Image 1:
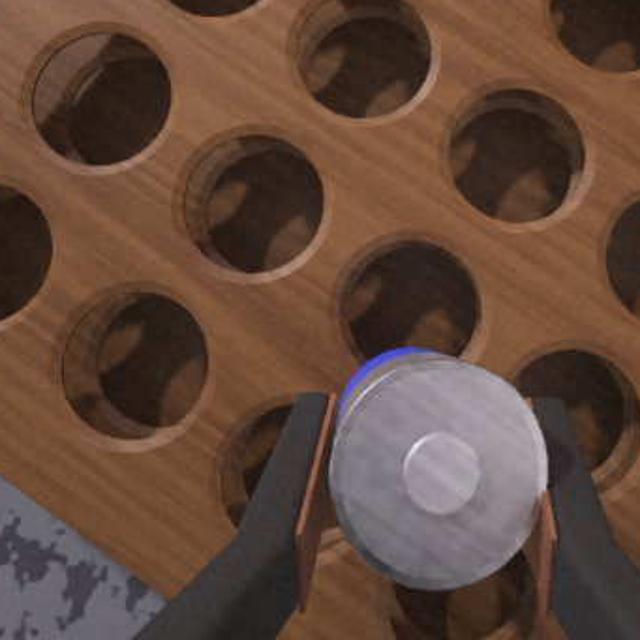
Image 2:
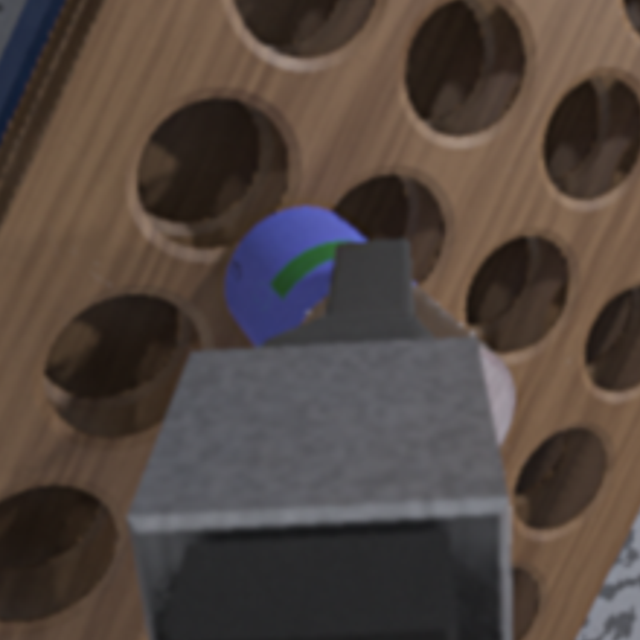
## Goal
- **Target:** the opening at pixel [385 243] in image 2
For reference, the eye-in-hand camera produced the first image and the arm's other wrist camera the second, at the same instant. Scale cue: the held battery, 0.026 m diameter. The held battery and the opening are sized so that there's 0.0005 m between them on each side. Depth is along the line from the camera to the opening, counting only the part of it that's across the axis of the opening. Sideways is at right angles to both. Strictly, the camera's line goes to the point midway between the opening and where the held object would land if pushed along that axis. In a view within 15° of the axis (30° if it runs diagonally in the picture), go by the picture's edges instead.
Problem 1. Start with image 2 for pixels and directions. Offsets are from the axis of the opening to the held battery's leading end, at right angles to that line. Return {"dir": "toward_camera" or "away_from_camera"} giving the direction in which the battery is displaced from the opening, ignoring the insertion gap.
{"dir": "toward_camera"}

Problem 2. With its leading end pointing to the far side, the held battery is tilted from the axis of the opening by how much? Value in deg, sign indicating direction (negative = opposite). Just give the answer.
-6
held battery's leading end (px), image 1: [409, 420]
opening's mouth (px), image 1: [410, 311]
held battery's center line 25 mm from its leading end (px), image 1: [422, 440]
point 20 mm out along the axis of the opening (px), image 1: [406, 312]
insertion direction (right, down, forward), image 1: [-0.03, 0.15, 0.99]
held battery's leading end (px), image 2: [293, 273]
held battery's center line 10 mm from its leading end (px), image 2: [316, 298]
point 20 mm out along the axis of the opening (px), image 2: [438, 280]
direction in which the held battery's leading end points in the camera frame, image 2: [-0.49, -0.36, 0.80]
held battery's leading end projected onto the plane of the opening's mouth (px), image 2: [290, 270]
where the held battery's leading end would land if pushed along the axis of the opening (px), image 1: [409, 419]

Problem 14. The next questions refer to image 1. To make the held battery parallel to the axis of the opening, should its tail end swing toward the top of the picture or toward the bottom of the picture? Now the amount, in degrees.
1° down
